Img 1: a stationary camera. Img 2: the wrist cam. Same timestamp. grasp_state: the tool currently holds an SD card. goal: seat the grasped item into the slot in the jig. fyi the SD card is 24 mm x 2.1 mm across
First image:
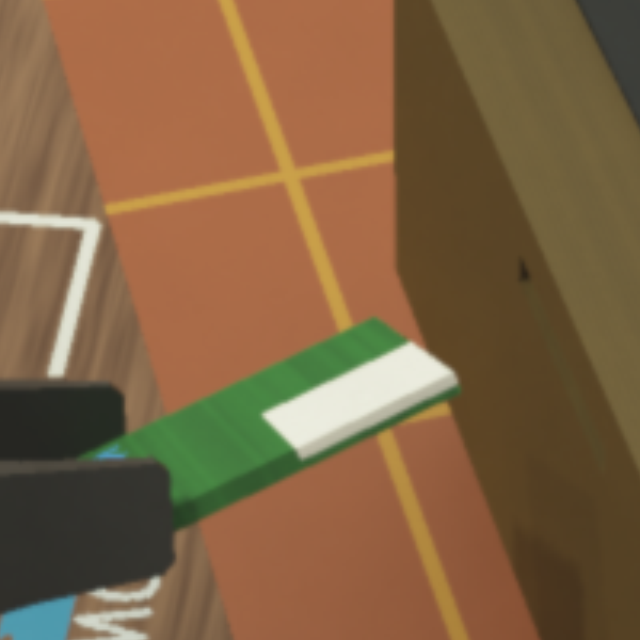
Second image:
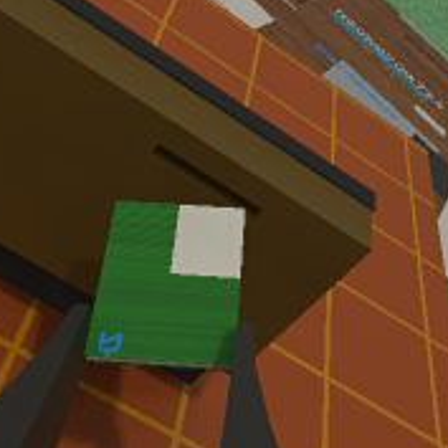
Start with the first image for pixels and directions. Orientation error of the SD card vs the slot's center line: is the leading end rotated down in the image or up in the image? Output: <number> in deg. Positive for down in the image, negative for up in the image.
-14.0
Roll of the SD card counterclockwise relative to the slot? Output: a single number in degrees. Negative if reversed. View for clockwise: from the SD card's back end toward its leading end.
31.7
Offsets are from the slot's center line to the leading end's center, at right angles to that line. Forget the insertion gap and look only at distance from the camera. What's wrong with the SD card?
Too far from the camera.
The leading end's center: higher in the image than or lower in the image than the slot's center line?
higher
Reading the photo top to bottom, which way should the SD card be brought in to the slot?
Toward the bottom
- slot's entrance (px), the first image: (560, 362)
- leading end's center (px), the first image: (417, 352)
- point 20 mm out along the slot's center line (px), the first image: (349, 406)
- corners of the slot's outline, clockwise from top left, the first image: (520, 254), (605, 450), (603, 476), (519, 280)
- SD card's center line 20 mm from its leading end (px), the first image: (221, 447)
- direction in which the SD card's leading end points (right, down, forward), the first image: [0.88, -0.44, 0.17]
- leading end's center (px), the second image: (180, 207)
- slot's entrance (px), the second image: (206, 182)
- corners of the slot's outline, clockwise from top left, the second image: (158, 143), (262, 209), (252, 220), (149, 155)
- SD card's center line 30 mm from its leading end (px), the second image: (161, 352)
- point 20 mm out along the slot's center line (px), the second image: (190, 246)
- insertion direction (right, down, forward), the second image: [0.11, -0.51, 0.85]
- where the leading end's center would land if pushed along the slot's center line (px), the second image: (191, 169)
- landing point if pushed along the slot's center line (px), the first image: (547, 325)
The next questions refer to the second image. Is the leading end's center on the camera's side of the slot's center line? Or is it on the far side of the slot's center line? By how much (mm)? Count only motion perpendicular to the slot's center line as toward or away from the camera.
camera's side, 2.1 mm
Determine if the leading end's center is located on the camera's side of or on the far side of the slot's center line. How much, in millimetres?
camera's side, 2.1 mm
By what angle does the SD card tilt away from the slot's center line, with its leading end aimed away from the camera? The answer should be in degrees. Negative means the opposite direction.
-12.6
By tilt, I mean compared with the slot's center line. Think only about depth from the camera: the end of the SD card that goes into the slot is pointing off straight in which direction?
Toward the camera
